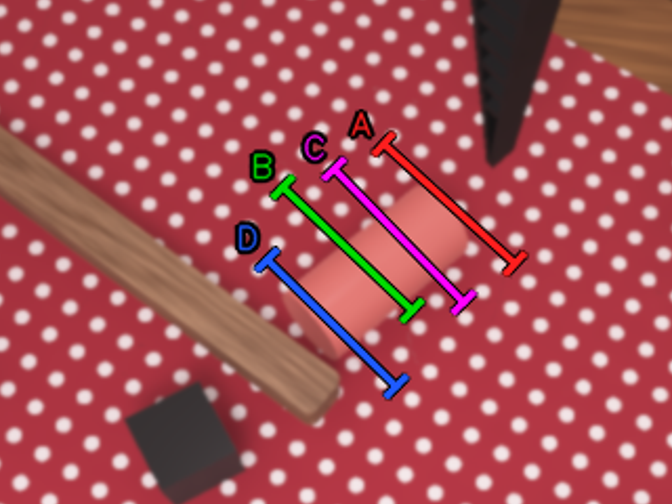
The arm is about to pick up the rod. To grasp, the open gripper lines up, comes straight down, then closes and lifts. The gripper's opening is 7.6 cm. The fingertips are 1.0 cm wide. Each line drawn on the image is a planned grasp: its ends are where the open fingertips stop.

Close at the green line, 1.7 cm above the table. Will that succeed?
Yes.
